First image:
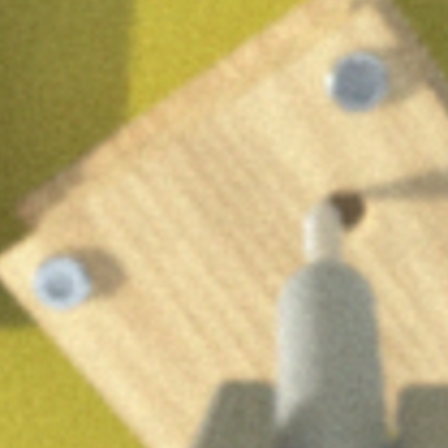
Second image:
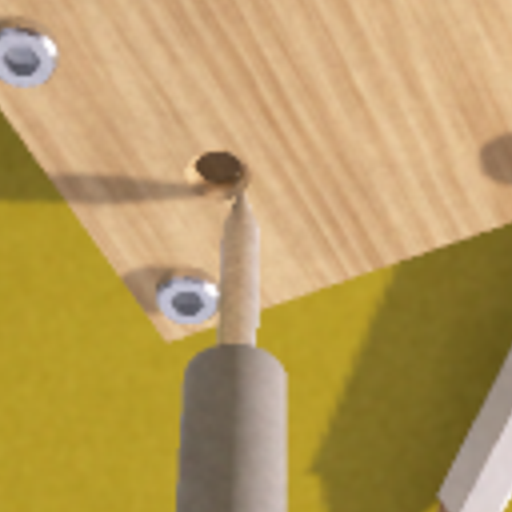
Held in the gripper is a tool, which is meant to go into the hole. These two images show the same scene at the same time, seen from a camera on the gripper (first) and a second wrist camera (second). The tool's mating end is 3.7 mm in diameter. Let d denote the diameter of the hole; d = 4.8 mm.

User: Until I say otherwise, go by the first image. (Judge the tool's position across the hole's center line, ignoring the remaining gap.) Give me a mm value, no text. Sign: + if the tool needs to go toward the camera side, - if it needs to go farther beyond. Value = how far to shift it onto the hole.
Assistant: -2

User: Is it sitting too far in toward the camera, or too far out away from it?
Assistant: Too far in toward the camera

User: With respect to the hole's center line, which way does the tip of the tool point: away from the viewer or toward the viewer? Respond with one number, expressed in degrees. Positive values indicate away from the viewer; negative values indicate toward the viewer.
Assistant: 0

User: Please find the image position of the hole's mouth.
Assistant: (346, 214)

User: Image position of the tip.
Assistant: (322, 201)

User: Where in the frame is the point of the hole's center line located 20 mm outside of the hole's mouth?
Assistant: (352, 294)

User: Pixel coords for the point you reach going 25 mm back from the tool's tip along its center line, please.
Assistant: (327, 301)

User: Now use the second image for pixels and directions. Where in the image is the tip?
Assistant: (241, 193)

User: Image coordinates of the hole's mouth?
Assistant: (218, 175)

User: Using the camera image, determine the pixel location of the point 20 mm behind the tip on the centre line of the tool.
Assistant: (236, 334)

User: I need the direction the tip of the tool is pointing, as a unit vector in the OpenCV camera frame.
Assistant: [0.00, -0.78, 0.63]

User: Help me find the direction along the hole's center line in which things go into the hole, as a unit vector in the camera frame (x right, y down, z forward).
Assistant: [0.00, -0.78, 0.63]

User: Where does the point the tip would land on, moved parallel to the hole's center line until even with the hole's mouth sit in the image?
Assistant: (241, 192)

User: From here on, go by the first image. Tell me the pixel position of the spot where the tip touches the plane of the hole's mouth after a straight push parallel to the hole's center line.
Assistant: (322, 200)
